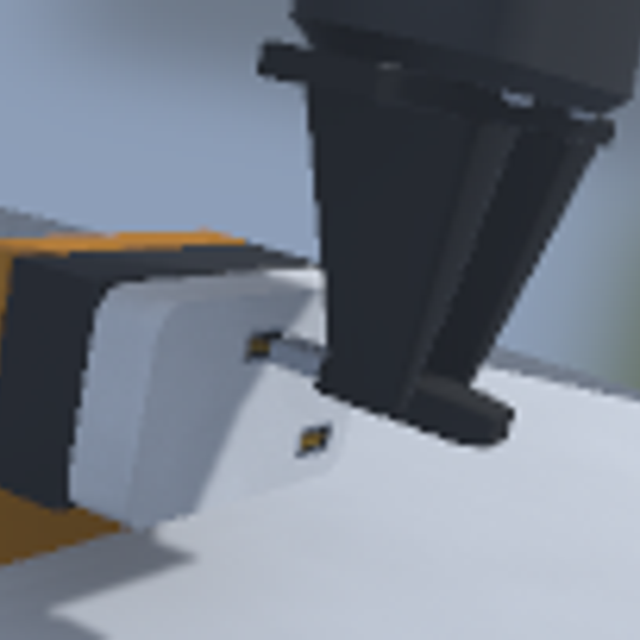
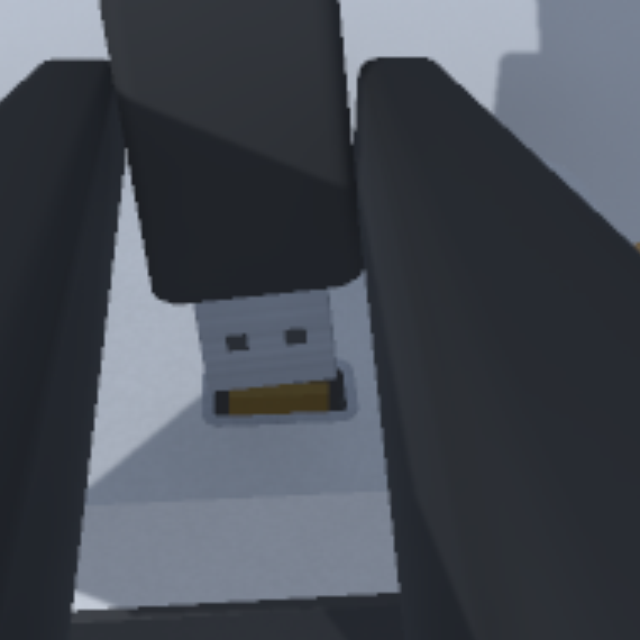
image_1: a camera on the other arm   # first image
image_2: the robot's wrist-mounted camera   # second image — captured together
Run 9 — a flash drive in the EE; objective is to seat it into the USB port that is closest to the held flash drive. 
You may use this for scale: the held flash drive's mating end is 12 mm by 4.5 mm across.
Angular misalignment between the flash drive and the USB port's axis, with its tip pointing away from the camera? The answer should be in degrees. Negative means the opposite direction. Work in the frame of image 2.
-3

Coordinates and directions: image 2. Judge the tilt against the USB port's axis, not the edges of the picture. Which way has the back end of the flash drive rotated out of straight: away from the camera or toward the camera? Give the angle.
Away from the camera, 3°
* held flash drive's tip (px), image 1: [280, 348]

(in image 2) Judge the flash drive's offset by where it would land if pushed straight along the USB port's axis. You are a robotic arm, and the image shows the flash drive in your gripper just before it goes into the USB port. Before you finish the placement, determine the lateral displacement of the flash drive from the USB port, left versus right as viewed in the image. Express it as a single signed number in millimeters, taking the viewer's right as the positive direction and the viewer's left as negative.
-0.7 mm
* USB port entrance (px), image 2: [279, 391]
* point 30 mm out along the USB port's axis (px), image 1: [395, 389]
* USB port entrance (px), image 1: [263, 345]
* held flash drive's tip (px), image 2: [272, 368]

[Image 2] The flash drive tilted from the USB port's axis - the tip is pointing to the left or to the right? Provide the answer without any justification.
right

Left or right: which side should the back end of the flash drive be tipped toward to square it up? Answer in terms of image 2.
Right
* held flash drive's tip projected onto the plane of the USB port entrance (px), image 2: [271, 395]
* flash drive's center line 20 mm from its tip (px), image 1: [371, 381]
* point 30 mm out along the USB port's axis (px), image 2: [285, 135]

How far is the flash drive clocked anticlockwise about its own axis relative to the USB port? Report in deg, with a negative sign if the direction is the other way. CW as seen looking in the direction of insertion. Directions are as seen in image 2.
-1
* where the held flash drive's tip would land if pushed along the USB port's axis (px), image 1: [265, 343]
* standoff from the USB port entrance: 3.5 mm
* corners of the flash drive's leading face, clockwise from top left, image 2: [209, 356], [334, 343], [338, 380], [207, 394]
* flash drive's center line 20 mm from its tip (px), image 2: [248, 193]
